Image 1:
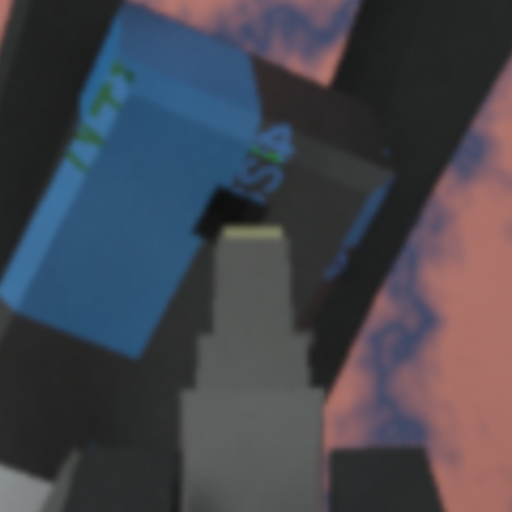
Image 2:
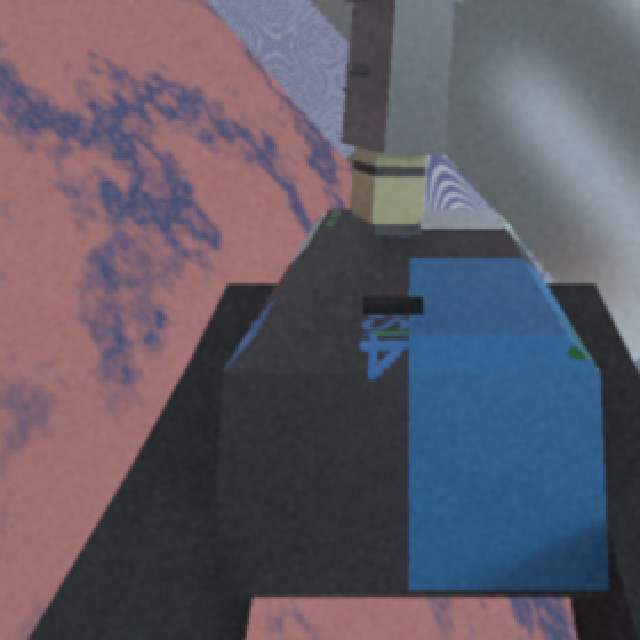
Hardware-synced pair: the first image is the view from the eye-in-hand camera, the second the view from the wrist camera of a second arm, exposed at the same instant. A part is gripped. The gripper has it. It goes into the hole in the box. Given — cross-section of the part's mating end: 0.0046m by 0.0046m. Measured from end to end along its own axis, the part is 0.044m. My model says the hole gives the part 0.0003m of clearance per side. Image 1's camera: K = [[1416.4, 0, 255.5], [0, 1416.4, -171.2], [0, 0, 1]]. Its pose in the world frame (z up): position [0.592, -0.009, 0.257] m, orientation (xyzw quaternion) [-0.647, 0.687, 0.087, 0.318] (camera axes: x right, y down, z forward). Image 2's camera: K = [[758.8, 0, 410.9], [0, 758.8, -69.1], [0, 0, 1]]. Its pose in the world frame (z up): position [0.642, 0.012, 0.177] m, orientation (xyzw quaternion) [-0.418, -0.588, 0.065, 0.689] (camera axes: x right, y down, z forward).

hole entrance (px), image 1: (230, 219)
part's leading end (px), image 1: (252, 250)
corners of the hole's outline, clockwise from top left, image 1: (217, 183), (271, 206), (244, 255), (190, 233)
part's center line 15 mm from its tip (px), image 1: (252, 364)
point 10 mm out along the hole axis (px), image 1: (239, 284)
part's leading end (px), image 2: (385, 219)
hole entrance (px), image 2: (392, 305)
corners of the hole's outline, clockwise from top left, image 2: (363, 295), (423, 295), (424, 315), (359, 315)
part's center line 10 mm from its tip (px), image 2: (394, 96)
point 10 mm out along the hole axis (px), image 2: (393, 180)
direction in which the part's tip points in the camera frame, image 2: [-0.07, 0.98, -0.21]
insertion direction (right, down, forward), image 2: [0.00, 0.98, -0.17]
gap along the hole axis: 7.1 mm
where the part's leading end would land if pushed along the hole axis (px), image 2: (384, 311)
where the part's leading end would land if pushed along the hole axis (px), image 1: (245, 206)
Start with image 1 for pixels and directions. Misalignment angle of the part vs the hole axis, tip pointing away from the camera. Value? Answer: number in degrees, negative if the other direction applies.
0.6
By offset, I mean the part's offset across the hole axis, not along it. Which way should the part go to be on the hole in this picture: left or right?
left
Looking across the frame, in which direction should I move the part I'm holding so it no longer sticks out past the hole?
To the left.
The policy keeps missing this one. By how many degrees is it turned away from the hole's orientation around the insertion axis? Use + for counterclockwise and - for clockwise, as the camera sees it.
27.0°
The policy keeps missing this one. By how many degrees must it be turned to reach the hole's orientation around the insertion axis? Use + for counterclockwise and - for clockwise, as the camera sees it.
-27.0°
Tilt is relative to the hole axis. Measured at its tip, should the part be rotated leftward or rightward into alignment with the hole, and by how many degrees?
Leftward, 4.5°
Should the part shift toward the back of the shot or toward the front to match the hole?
Toward the back
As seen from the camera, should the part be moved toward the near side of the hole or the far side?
far
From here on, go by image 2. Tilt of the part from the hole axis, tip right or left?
left
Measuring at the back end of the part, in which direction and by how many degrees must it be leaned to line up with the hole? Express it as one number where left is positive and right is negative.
+4.1°
